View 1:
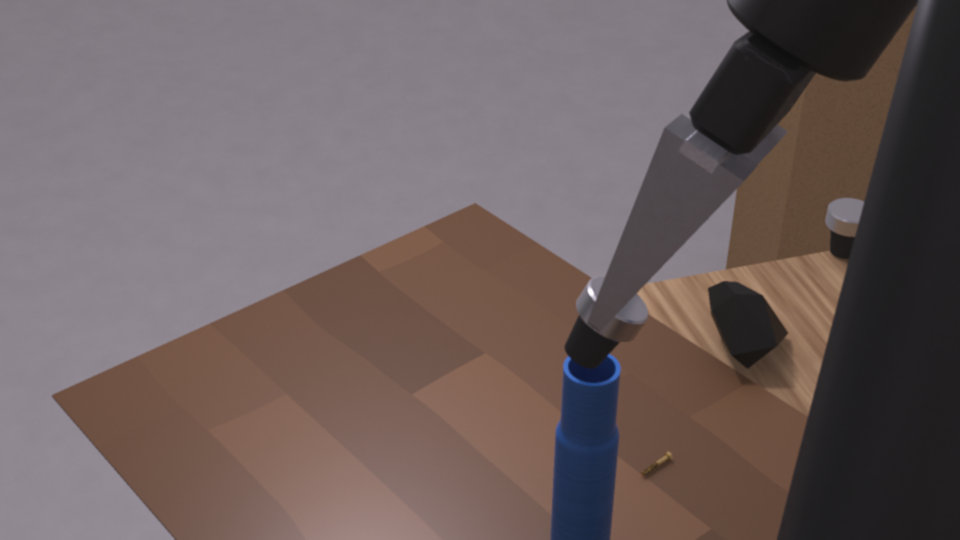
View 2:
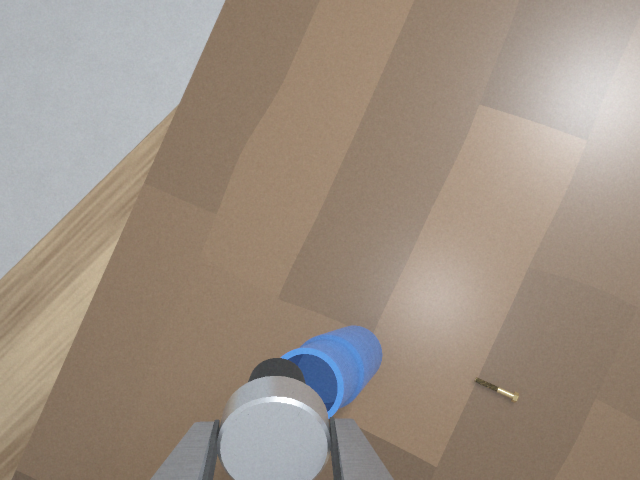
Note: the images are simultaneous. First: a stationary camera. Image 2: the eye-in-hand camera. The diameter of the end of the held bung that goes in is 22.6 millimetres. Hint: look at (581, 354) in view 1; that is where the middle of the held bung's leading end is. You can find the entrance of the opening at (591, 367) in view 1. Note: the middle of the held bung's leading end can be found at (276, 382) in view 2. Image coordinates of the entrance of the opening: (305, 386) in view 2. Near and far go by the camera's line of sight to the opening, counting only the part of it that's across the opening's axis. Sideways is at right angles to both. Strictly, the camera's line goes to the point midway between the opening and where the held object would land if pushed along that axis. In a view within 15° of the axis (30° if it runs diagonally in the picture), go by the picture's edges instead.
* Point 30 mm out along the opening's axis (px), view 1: (595, 317)
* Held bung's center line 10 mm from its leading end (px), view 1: (592, 339)
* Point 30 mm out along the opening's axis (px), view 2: (284, 401)
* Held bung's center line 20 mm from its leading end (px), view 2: (275, 417)
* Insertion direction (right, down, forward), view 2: [0.19, 0.10, 0.98]
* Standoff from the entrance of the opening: 12 mm
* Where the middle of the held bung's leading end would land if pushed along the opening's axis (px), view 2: (285, 377)
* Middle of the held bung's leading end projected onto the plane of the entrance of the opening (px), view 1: (580, 374)

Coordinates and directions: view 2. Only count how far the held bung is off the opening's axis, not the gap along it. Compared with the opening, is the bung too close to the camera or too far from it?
Too far

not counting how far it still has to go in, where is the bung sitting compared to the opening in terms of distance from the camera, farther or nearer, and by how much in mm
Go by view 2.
farther, 5 mm

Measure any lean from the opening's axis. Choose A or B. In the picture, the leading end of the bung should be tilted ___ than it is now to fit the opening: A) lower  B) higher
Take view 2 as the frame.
A

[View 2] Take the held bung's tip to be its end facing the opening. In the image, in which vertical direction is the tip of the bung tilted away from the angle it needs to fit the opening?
Up

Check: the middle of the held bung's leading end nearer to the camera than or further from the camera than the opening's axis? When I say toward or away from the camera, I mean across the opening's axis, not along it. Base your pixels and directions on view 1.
Nearer

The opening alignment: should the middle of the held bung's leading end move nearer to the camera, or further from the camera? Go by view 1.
Further
